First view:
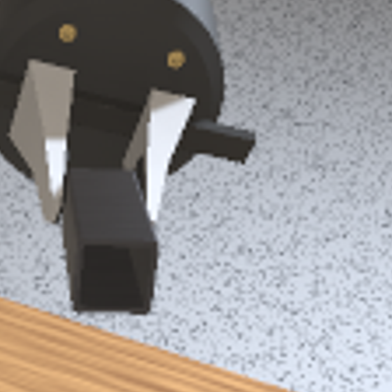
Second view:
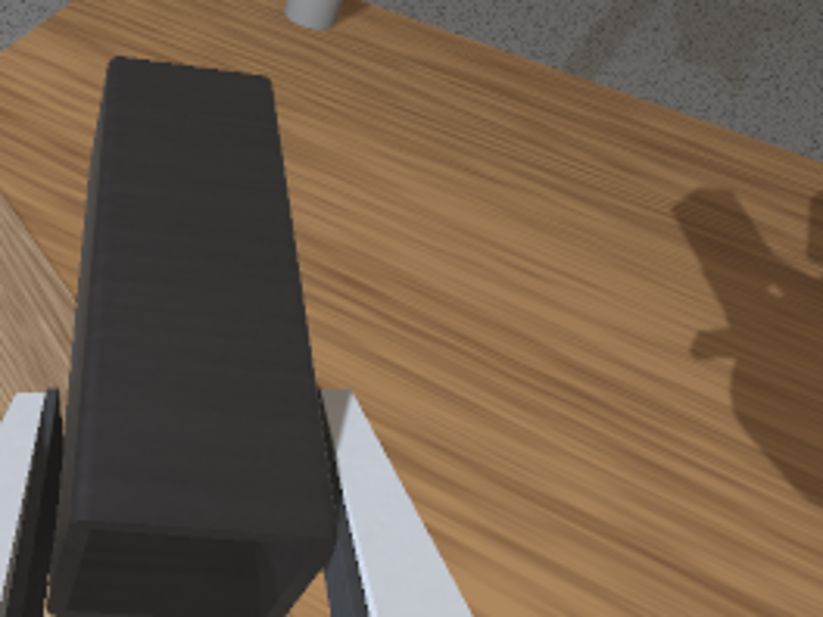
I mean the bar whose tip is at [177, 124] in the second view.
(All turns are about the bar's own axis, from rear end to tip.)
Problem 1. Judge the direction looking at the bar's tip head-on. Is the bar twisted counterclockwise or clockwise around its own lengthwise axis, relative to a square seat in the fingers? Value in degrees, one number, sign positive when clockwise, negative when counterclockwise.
-11
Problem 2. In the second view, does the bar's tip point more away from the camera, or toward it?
away
